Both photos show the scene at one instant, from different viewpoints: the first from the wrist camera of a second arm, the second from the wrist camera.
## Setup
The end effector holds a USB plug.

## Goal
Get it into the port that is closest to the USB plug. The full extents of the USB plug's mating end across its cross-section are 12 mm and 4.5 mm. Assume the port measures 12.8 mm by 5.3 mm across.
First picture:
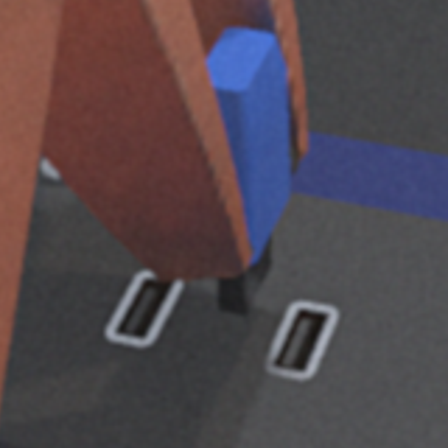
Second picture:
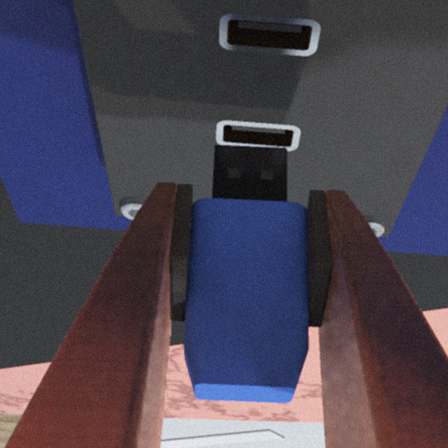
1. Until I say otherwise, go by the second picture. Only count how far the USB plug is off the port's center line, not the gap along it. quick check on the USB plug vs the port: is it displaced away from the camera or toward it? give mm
toward the camera, 8.1 mm

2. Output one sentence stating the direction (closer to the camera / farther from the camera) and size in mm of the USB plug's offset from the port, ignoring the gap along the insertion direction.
The USB plug is 8.1 mm closer to the camera.

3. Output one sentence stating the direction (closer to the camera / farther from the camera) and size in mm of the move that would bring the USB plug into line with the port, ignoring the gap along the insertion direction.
Move it 8.1 mm farther from the camera.

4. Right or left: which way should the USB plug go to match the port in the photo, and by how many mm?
Right, 1.1 mm

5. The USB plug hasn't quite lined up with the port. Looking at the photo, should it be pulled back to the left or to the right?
It should be pulled back to the right.

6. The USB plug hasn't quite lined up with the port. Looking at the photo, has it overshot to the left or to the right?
It has overshot to the left.

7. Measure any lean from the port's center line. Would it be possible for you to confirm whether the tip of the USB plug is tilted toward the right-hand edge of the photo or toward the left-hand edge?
It is tilted toward the left-hand edge.

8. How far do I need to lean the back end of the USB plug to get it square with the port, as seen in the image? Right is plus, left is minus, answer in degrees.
-2°
